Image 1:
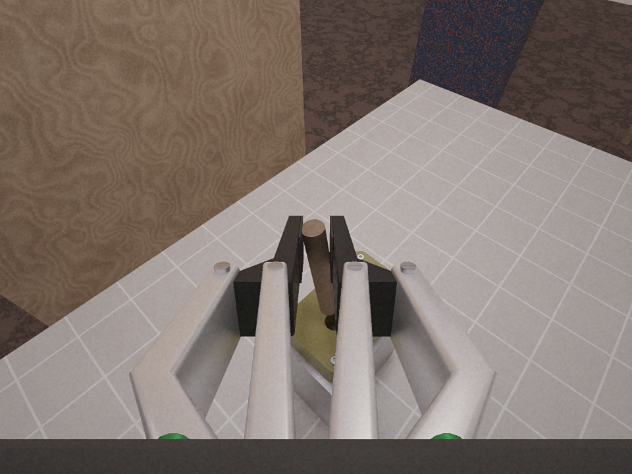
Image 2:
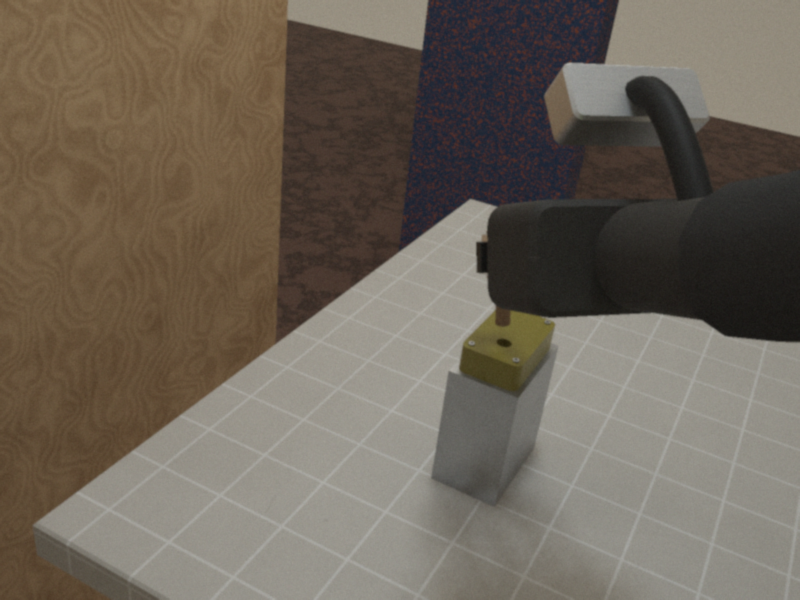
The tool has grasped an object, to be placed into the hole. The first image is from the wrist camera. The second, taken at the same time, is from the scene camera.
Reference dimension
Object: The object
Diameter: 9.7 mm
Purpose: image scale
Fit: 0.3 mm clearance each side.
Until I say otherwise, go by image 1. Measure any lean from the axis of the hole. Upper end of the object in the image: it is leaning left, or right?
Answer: left

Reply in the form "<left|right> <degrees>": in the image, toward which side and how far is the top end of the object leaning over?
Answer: left 8

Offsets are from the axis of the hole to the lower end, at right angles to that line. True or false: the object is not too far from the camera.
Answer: False

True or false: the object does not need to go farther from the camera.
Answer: True

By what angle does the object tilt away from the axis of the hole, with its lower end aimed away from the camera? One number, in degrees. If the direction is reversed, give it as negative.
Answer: -4
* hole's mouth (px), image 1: (334, 321)
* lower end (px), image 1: (328, 307)
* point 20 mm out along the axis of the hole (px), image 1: (335, 304)
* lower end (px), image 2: (502, 323)
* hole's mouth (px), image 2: (504, 342)
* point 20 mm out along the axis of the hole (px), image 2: (509, 316)
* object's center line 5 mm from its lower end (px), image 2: (502, 316)
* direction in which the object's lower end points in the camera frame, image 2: [0.04, 0.89, 0.45]
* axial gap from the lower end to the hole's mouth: 14.5 mm
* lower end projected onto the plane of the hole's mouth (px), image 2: (499, 341)
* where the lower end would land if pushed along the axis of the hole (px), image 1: (328, 319)
